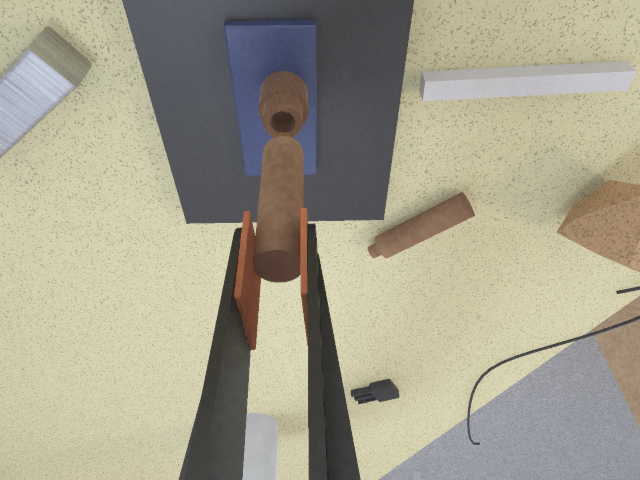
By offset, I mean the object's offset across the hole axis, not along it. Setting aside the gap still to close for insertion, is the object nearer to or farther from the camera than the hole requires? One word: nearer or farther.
farther
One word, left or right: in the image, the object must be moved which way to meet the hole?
left
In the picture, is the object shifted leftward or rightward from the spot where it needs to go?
It's shifted rightward.
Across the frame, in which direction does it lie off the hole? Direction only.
right
